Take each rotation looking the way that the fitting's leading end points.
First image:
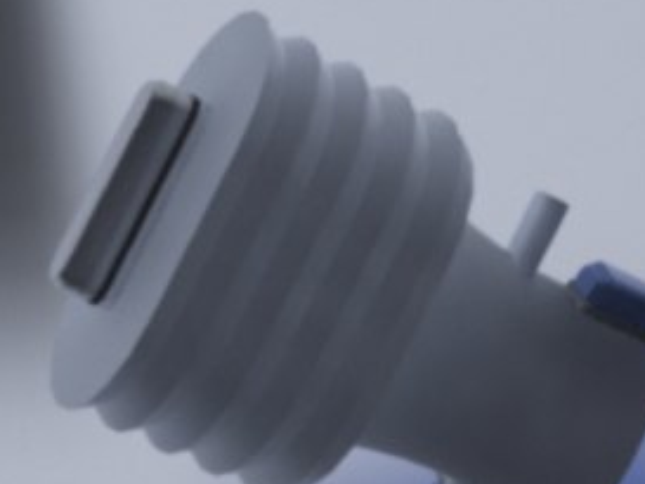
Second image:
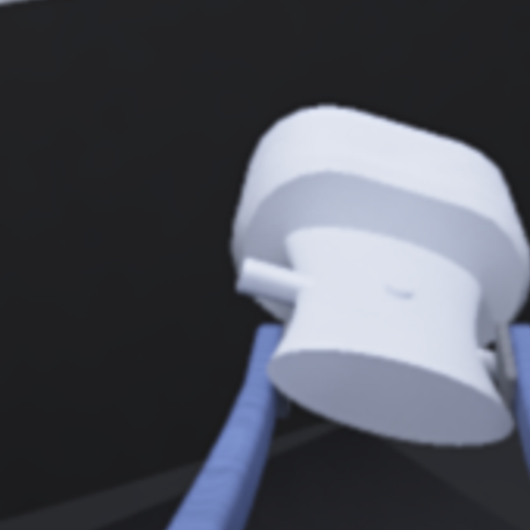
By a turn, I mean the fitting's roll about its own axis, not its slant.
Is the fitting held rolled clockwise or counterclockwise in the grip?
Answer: Clockwise
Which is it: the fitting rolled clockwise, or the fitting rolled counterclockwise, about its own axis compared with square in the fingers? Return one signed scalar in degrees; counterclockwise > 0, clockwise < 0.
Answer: -19
